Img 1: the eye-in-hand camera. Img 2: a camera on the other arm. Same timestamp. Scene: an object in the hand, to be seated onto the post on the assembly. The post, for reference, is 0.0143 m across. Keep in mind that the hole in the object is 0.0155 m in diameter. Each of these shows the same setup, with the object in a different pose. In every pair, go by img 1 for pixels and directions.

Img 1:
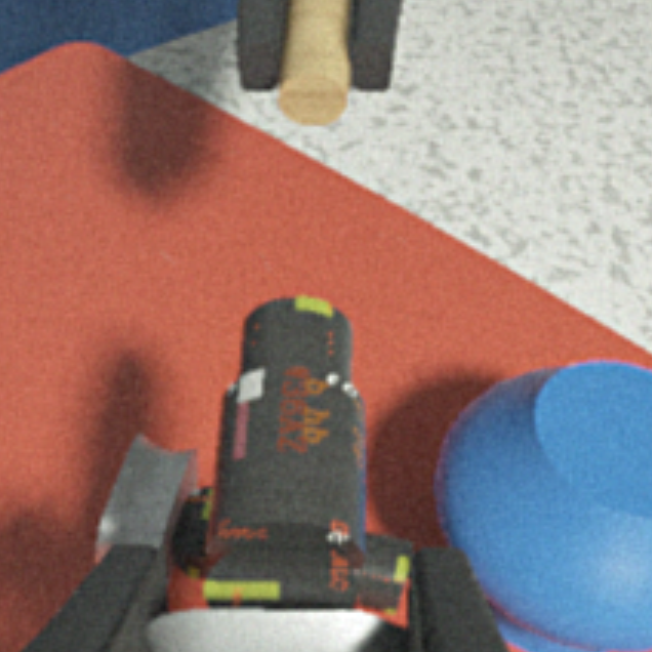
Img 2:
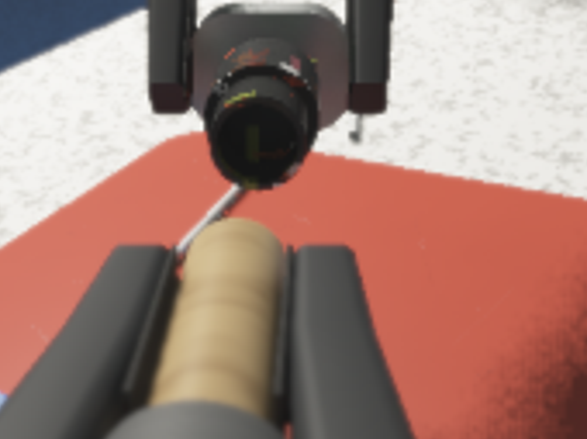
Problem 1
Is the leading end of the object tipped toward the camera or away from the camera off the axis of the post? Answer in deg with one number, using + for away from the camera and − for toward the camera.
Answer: 0

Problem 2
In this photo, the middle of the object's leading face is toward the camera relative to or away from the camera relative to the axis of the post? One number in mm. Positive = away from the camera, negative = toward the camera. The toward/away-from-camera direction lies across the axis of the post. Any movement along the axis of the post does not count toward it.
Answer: 0.0

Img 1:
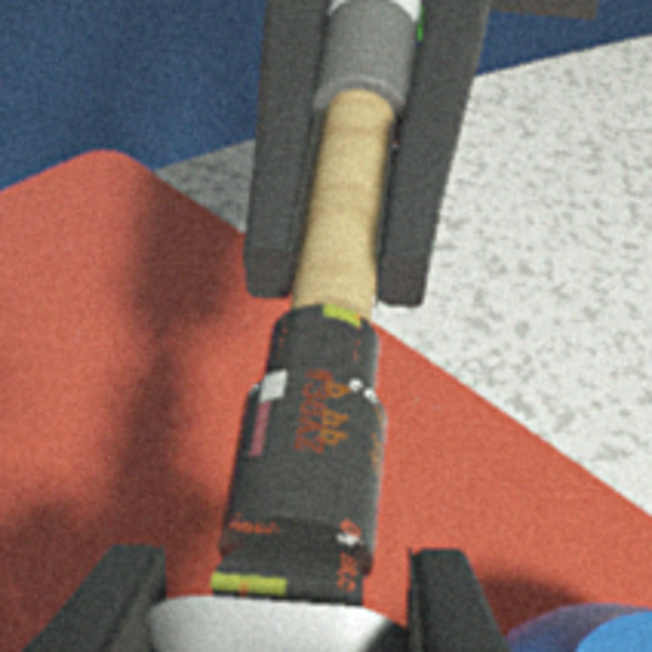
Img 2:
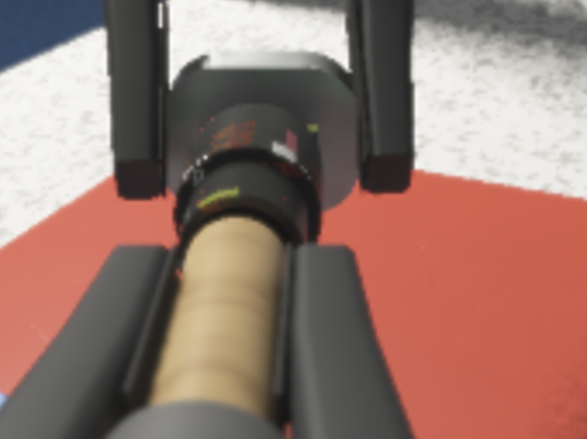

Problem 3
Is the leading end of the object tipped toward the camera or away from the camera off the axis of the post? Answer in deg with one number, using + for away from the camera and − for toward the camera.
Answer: 0

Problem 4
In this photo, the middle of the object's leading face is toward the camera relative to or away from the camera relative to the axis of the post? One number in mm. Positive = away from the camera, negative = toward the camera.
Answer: 0.1
